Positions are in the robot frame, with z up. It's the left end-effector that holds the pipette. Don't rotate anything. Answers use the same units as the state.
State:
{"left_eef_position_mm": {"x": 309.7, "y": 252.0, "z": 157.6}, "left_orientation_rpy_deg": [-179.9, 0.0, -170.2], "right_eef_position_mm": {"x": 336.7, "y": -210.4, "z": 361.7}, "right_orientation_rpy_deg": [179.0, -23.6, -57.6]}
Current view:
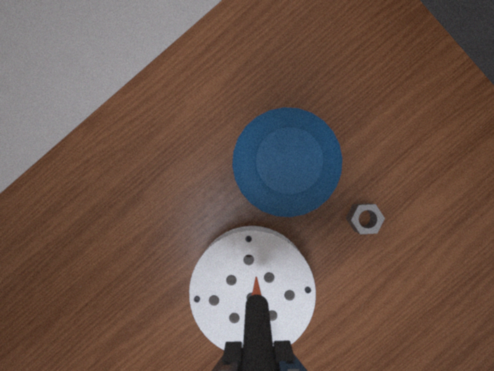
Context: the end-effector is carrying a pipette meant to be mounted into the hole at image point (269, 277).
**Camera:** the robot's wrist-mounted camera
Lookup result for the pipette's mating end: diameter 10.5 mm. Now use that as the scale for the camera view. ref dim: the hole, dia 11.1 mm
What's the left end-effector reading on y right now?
252.0
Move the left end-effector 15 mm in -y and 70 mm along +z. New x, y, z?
{"x": 309.7, "y": 237.0, "z": 227.6}
